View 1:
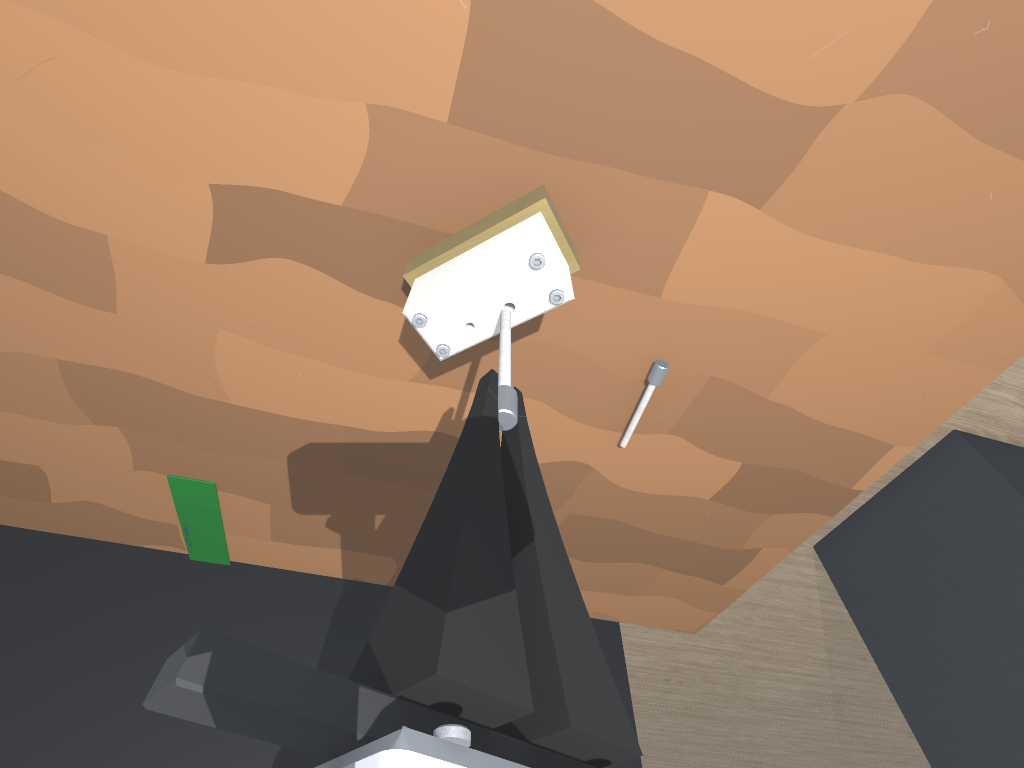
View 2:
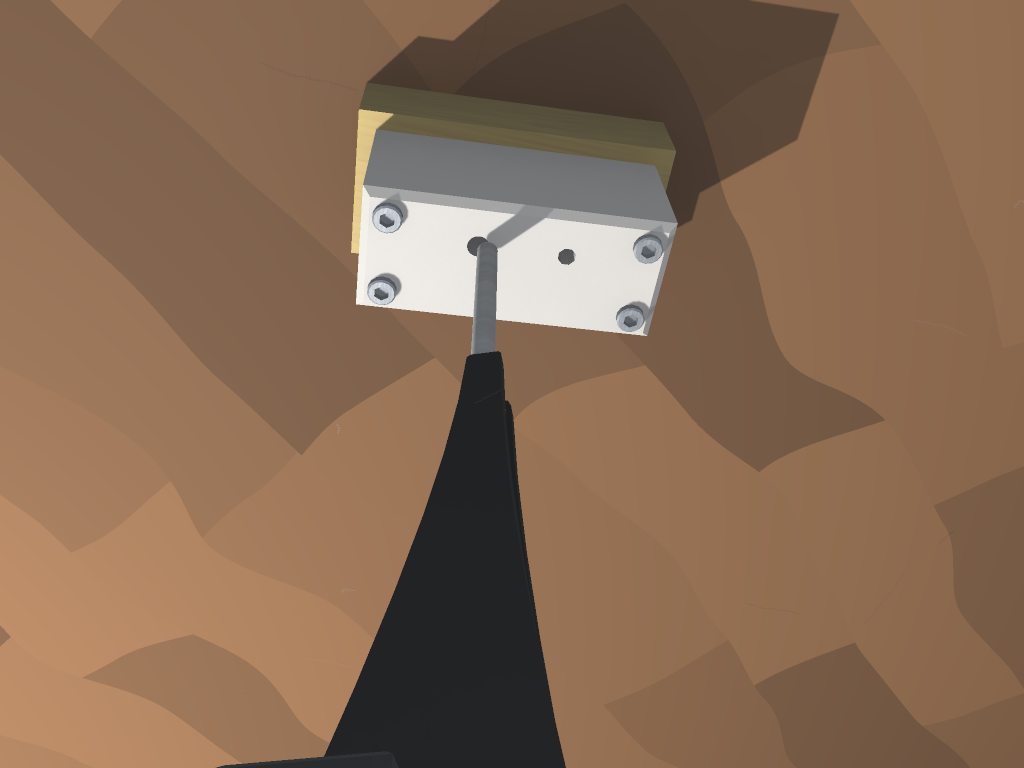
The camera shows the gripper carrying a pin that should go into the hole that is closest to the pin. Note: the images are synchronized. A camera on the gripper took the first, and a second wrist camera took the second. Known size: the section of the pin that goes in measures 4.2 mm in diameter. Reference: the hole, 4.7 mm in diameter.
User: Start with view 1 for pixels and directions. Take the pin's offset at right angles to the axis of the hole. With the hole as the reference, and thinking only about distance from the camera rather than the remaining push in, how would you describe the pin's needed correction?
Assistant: Closer to the camera

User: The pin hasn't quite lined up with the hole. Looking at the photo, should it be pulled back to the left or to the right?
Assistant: It should be pulled back to the right.

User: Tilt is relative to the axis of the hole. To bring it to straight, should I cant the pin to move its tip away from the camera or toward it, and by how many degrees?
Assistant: Tip toward the camera, 2.0°

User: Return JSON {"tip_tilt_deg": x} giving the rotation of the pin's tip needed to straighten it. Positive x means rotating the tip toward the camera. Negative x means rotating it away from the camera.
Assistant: {"tip_tilt_deg": 2.0}

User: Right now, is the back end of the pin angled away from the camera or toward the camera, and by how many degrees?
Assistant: Toward the camera, 2.0 degrees
